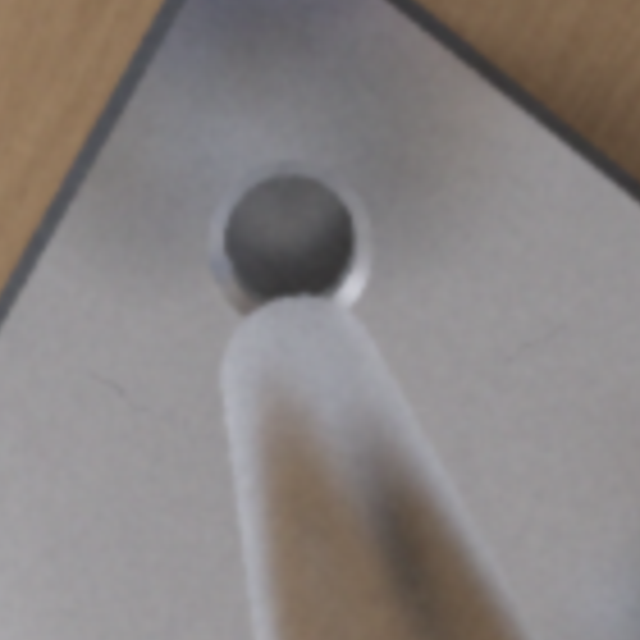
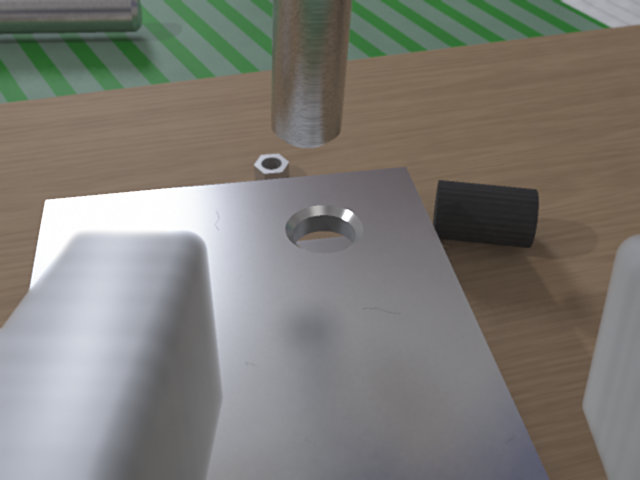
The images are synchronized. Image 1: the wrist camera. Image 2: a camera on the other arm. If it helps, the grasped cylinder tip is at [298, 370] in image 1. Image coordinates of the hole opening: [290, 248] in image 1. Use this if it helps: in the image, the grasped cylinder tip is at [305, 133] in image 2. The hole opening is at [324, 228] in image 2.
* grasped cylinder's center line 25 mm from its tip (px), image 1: [327, 455]
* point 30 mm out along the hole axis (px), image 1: [299, 316]
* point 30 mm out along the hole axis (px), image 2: [324, 117]
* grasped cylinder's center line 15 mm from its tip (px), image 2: [309, 69]
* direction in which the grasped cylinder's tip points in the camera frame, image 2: [-0.06, 0.76, 0.65]
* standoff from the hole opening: 28 mm
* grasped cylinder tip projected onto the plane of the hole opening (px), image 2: [307, 238]
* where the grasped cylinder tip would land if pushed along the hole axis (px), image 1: [291, 299]
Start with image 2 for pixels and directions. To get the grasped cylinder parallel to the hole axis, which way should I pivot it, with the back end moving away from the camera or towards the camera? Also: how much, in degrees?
away, 1°
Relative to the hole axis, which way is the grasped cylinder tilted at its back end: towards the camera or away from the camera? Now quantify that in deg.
towards, 1°
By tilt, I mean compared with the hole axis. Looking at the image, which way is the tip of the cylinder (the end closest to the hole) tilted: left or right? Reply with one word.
left
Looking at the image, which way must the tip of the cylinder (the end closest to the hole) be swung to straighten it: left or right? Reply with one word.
right
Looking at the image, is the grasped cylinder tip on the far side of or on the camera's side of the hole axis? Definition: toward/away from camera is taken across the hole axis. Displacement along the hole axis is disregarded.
camera's side
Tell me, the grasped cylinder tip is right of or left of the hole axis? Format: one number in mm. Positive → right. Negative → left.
-4
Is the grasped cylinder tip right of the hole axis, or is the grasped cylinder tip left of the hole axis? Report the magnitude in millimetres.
left, 4 mm
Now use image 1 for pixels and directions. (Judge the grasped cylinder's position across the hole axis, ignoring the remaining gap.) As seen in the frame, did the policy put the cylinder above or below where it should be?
Below
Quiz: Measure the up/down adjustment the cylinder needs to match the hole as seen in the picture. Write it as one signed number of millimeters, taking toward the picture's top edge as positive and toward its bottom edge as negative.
+6 mm
